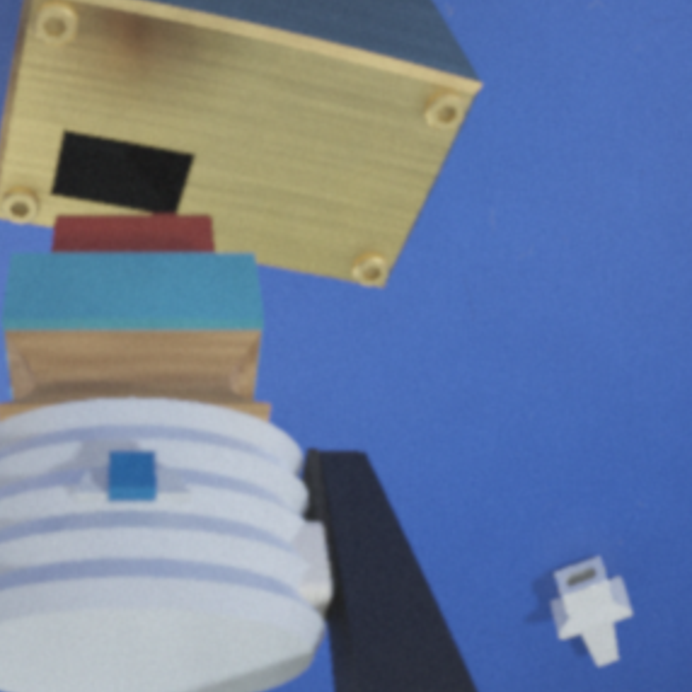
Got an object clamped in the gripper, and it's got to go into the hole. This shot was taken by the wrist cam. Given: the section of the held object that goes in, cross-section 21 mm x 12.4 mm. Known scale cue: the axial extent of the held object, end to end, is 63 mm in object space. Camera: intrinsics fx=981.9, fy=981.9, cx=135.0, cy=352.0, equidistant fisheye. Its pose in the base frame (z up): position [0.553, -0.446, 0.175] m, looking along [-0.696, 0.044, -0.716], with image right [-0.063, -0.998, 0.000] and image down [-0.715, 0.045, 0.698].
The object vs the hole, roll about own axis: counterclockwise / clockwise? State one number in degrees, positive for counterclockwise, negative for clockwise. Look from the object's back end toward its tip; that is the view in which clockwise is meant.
13
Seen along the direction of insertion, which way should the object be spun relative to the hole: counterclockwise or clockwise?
It should be spun clockwise.
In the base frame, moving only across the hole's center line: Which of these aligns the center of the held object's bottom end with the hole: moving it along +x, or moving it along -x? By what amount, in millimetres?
-x, 8 mm
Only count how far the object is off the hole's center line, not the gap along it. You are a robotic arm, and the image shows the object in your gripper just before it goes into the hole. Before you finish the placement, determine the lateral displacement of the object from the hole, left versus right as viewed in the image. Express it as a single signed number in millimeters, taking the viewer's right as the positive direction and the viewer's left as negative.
+2 mm
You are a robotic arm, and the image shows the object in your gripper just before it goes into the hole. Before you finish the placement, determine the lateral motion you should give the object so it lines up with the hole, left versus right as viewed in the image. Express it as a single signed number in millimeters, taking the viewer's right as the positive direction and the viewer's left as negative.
-2 mm
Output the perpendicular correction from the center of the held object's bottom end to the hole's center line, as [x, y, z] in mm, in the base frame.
[-7.8, 2.5, 0.0]
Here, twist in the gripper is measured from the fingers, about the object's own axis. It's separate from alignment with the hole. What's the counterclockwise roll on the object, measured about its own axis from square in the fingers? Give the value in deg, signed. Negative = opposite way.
0
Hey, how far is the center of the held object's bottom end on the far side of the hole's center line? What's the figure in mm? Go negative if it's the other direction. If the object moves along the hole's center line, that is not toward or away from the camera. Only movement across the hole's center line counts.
-8
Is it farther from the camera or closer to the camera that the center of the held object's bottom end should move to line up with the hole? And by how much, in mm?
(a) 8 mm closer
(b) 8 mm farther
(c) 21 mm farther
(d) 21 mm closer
b
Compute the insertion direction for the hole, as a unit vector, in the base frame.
[0.00, 0.00, -1.00]
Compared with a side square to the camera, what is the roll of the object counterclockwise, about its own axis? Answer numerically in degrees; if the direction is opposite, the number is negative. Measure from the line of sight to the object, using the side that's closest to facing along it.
0
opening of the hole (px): (121, 174)
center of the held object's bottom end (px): (133, 247)
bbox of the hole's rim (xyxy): [49, 129, 196, 218]
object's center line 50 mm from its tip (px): (132, 552)
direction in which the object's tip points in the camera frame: [0.00, -0.70, 0.72]
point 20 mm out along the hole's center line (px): (120, 248)
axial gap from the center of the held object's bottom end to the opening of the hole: 30 mm
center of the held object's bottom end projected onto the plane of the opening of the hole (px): (133, 134)
